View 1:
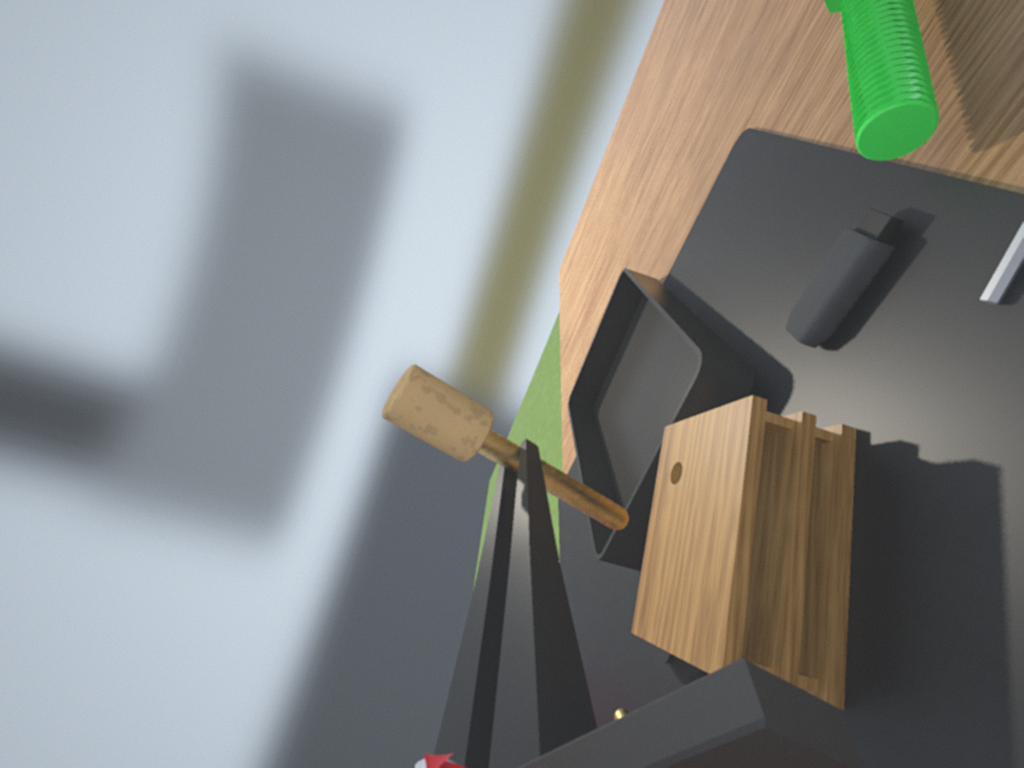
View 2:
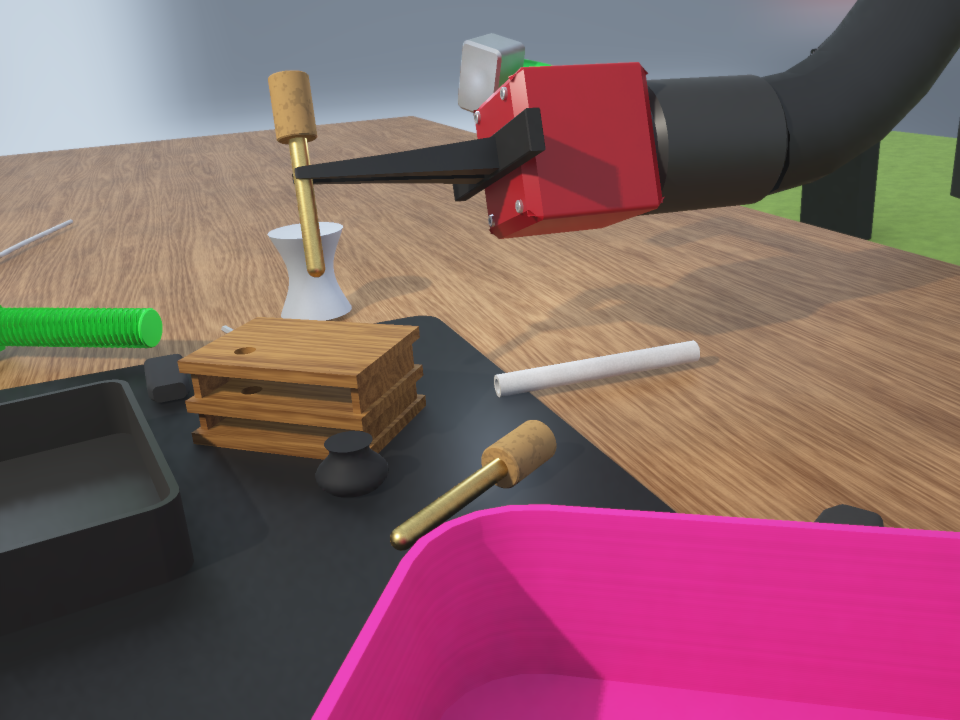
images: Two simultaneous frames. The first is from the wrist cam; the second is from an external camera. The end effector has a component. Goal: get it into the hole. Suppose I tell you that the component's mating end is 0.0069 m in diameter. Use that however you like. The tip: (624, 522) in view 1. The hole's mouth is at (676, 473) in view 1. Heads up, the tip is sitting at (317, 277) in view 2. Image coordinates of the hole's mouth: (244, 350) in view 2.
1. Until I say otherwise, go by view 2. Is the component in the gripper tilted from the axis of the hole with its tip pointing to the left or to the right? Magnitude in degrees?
0°
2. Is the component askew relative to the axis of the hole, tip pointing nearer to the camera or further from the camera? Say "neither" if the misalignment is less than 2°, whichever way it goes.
nearer
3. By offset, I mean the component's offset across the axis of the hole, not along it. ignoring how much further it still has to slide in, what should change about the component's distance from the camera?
make it closer
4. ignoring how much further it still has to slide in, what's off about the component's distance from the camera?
it's too far
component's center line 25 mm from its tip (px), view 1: (558, 484)
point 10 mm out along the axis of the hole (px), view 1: (650, 465)
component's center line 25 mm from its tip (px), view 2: (307, 211)
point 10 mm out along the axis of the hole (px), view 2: (240, 325)
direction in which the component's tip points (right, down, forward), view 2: [0.14, 0.99, 0.03]
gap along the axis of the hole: 23.8 mm
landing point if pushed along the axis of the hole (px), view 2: (325, 336)
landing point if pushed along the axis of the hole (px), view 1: (699, 543)
